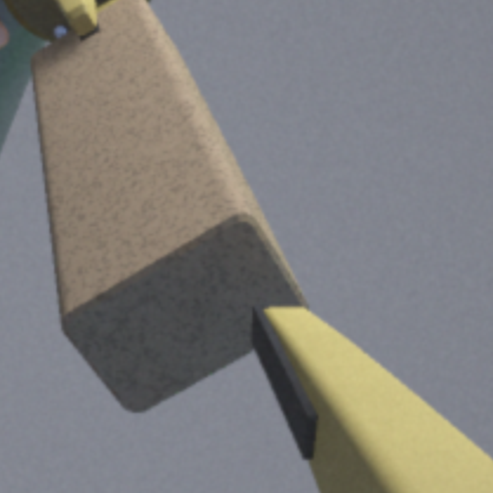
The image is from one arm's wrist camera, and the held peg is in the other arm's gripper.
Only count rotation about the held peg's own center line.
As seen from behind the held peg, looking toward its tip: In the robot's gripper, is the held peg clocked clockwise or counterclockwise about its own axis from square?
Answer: clockwise
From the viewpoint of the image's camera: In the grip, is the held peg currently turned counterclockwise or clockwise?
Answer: counterclockwise
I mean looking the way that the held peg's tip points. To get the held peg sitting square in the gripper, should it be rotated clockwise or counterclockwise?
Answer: counterclockwise
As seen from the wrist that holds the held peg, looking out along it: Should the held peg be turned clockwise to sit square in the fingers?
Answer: no
